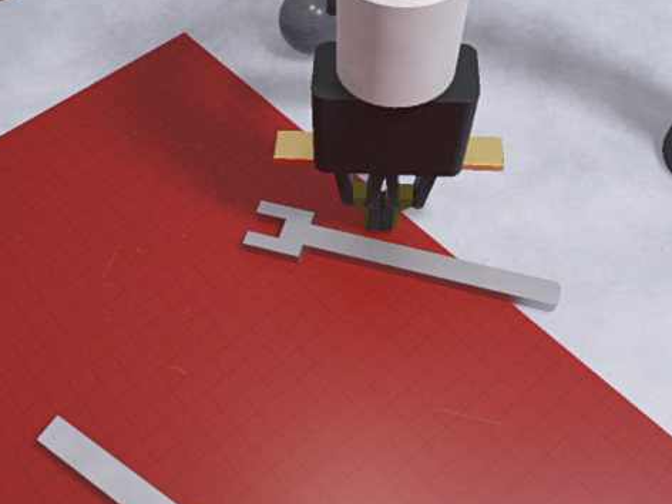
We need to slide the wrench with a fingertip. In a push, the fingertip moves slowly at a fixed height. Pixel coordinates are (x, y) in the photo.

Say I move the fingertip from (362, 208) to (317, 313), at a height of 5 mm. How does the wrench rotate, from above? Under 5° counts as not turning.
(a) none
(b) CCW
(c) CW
b

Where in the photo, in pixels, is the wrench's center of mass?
(383, 256)

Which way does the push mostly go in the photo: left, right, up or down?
down
